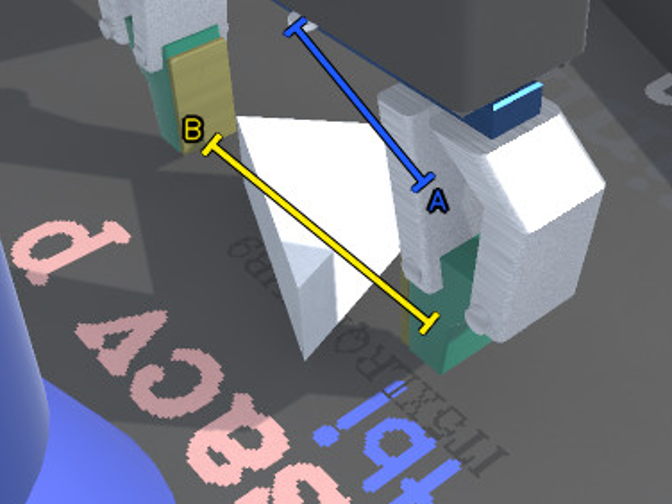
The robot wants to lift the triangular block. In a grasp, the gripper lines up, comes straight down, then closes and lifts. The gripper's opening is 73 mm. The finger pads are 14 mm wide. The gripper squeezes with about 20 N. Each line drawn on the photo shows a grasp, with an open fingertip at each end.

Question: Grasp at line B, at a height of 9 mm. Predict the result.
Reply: It's held firmly, and lifts cleanly.
